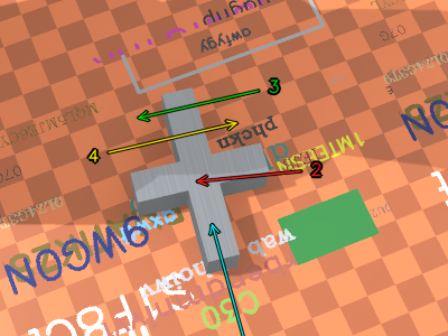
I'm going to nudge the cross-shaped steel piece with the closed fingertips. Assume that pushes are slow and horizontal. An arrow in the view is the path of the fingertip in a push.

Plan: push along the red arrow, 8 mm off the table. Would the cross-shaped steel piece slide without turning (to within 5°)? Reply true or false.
true
